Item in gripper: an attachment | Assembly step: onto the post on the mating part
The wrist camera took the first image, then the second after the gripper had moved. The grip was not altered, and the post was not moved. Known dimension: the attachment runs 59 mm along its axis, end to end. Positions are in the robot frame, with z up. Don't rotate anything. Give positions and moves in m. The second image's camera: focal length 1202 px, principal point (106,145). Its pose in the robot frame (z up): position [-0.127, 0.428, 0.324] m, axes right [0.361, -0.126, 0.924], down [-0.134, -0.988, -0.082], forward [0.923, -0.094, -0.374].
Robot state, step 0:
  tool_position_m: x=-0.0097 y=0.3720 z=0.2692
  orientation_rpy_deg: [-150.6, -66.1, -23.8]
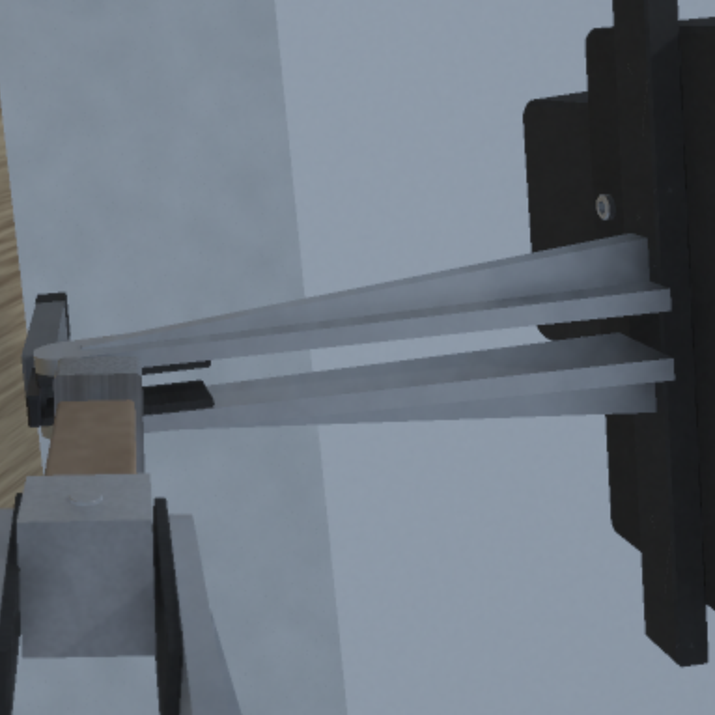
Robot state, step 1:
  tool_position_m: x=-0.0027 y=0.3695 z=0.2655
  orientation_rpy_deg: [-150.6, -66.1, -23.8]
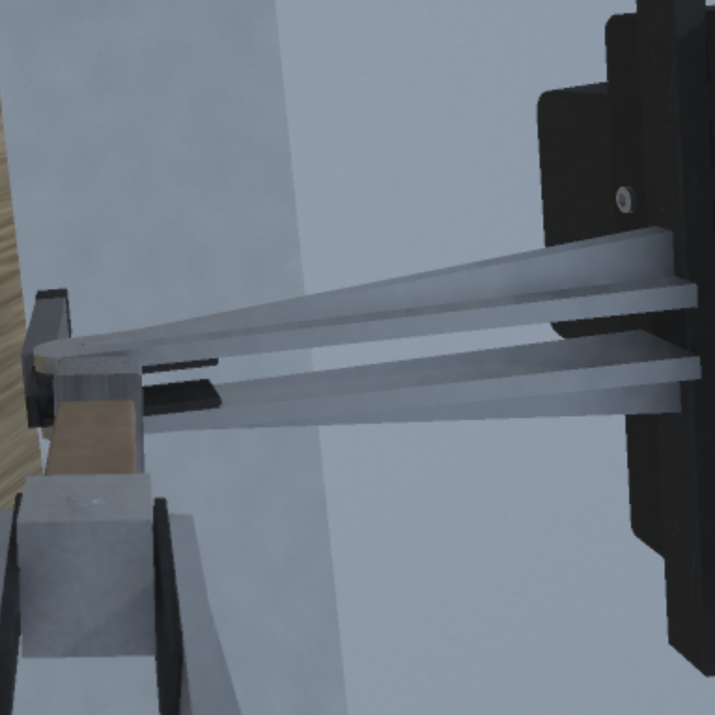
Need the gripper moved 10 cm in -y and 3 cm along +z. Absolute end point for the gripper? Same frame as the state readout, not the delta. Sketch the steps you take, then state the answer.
Now at x=-0.0027 y=0.3695 z=0.2655
Move by x=0.0000 y=-0.1000 z=0.0300
x: -0.0027 + 0.0000 = -0.0027
y: 0.3695 - 0.1000 = 0.2695
z: 0.2655 + 0.0300 = 0.2955
Final answer: x=-0.0027 y=0.2695 z=0.2955

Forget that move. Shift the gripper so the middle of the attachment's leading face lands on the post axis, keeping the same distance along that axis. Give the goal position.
x=-0.0064 y=0.3697 z=0.2558
